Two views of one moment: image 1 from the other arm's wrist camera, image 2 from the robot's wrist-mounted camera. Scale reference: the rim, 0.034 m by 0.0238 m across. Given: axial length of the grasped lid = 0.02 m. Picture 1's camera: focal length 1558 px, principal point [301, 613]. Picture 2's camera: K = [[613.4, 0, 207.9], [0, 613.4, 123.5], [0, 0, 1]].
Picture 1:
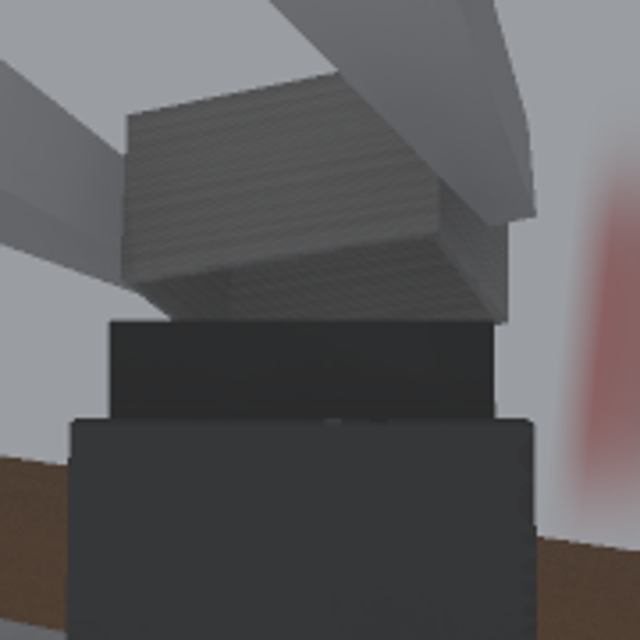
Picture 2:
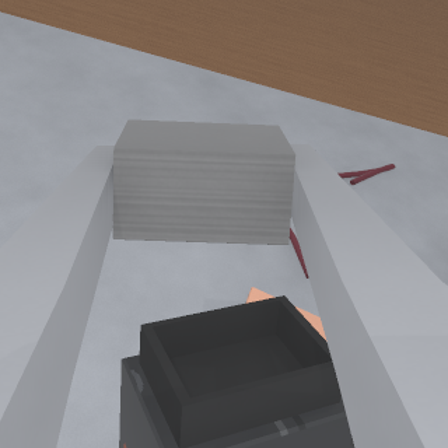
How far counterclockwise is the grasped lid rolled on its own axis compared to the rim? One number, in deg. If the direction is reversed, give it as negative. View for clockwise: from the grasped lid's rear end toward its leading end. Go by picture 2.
-23
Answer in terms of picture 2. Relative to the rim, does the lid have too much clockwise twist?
Yes.
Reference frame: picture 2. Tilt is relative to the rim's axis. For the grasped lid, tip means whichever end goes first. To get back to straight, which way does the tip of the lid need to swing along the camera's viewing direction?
Away from the camera
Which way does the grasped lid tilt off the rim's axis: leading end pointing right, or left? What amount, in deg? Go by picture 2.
1° right
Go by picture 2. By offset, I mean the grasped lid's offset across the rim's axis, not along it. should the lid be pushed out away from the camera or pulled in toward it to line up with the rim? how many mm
pulled in toward the camera, 25.7 mm
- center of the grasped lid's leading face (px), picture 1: [320, 303]
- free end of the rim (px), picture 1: [301, 355]
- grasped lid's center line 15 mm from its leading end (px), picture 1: [322, 181]
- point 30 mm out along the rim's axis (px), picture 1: [301, 53]
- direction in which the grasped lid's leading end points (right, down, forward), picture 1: [-0.02, 0.98, -0.19]
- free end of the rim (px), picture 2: [240, 343]
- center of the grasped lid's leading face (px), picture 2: [200, 219]
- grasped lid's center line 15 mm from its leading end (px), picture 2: [203, 157]
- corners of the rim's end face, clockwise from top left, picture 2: [140, 324], [284, 295], [346, 363], [182, 406]
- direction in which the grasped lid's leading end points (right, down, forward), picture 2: [-0.04, 0.97, 0.22]
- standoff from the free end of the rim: 13.5 mm
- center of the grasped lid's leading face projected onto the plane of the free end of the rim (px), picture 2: [197, 269]
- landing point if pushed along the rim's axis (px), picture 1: [320, 419]
